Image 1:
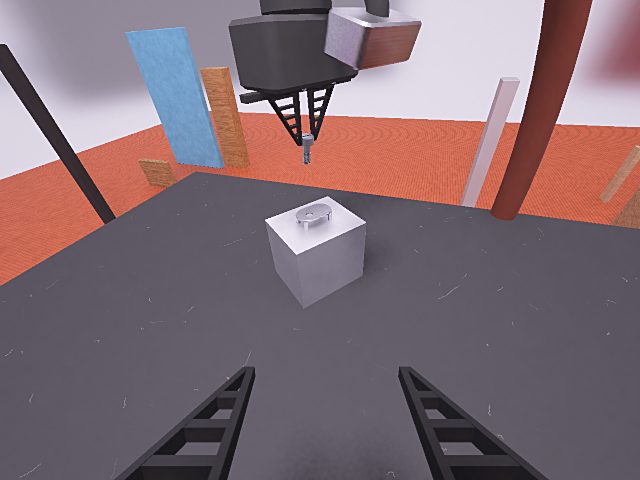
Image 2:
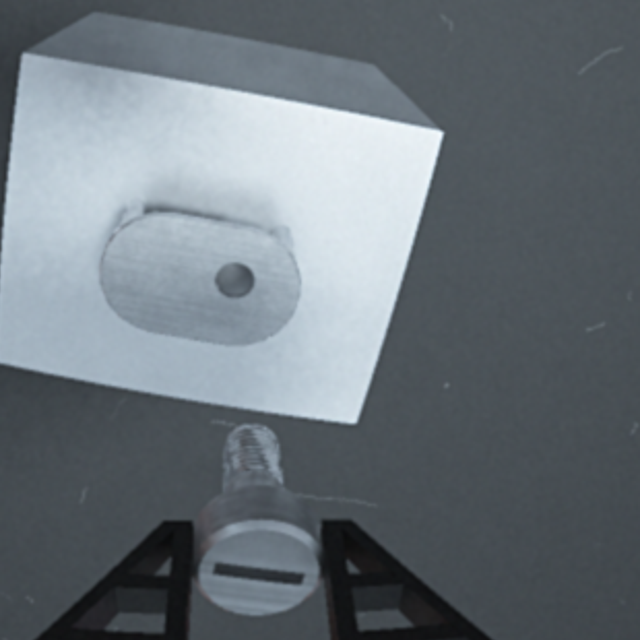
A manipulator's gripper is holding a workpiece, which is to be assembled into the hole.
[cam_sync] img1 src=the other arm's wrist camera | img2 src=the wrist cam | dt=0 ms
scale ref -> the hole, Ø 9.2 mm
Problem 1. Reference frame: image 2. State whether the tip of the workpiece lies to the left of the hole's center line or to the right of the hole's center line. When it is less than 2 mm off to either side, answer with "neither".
right
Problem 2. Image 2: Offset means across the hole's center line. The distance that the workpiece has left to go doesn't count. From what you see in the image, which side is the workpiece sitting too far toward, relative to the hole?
The right
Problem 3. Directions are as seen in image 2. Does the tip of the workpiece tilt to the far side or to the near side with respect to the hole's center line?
far side
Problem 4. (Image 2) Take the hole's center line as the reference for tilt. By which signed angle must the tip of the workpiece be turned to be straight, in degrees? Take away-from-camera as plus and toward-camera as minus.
-6°
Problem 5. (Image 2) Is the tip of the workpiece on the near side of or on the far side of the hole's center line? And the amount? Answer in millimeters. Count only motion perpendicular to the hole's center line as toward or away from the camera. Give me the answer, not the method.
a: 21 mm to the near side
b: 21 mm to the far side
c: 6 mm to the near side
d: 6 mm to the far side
c
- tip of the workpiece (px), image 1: (306, 162)
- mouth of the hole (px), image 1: (309, 214)
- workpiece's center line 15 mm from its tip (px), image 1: (306, 149)
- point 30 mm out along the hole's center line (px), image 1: (307, 192)
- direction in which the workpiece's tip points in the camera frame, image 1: [-0.01, 0.74, 0.67]
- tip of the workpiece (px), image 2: (251, 445)
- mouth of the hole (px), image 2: (234, 280)
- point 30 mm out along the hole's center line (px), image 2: (234, 347)
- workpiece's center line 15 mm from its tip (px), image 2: (254, 506)
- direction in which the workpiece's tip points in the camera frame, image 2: [-0.01, -0.20, 0.98]
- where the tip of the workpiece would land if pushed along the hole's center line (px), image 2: (245, 255)
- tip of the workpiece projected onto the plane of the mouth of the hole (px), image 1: (311, 217)
